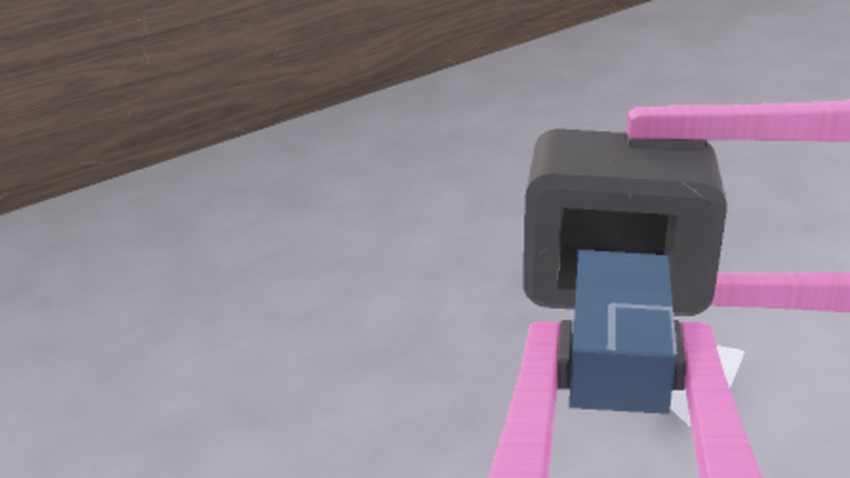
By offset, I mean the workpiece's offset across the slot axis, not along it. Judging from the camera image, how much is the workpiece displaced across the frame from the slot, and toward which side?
0.9 mm toward the right

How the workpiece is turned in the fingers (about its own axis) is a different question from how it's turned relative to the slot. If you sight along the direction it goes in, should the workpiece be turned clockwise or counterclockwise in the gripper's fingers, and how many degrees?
Counterclockwise, 4 degrees

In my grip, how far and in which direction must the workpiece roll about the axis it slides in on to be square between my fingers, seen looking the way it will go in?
4° counterclockwise

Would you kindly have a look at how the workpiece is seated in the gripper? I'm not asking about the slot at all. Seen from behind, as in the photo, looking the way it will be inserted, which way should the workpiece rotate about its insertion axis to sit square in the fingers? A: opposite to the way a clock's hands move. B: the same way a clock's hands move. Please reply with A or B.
A

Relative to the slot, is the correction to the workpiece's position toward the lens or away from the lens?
Away from the lens
